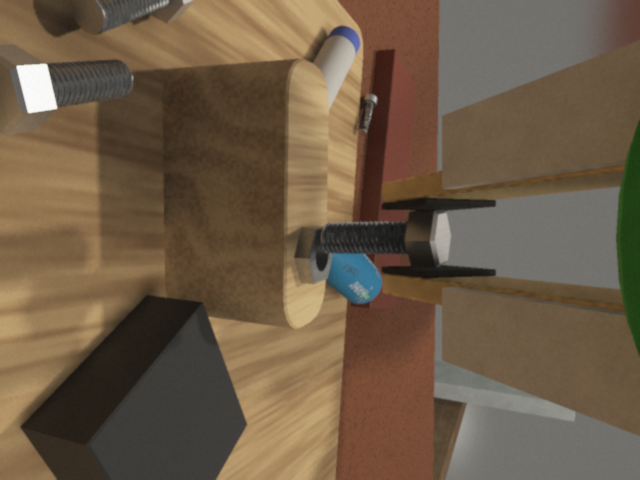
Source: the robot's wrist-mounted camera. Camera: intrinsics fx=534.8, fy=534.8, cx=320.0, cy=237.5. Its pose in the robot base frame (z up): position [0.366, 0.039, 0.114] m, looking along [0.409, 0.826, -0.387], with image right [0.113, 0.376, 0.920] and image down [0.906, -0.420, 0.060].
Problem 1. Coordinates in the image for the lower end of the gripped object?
(327, 237)
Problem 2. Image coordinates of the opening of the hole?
(322, 254)
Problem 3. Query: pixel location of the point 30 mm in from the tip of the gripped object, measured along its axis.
(420, 237)
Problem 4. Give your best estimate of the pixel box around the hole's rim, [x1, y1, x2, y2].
[315, 237, 328, 271]
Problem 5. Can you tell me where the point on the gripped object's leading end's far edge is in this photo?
(334, 238)
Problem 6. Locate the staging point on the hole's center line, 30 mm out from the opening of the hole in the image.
(416, 262)
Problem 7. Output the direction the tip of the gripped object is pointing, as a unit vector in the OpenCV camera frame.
[-0.87, 0.00, 0.49]
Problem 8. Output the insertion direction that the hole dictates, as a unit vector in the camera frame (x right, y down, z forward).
[-0.92, -0.06, 0.39]
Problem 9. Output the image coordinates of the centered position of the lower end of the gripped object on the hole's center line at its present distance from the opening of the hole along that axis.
(327, 255)
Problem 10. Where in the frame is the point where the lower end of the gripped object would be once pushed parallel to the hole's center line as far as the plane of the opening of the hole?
(323, 237)
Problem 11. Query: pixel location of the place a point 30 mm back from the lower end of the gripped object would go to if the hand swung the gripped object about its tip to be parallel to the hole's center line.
(423, 244)
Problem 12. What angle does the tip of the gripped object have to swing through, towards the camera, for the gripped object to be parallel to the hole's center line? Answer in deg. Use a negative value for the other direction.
7
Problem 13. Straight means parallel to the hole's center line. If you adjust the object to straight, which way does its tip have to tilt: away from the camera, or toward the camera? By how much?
Toward the camera, 7 degrees
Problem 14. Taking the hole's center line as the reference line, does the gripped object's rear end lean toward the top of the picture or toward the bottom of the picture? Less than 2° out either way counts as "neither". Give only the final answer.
up
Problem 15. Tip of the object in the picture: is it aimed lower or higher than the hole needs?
lower
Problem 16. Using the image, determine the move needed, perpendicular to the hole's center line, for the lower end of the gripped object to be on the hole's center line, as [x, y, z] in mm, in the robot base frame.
[5.0, -2.0, 0.0]
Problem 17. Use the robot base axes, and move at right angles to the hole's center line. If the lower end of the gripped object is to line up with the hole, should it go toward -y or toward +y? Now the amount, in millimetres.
-y, 2.0 mm
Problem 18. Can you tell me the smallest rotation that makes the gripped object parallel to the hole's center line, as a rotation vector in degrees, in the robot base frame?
[-4, 6, 0]
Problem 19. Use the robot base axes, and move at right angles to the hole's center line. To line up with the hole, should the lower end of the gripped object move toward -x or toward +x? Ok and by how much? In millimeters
+x, 5.0 mm
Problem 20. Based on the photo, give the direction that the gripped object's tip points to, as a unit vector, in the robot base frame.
[0.10, 0.08, -0.99]
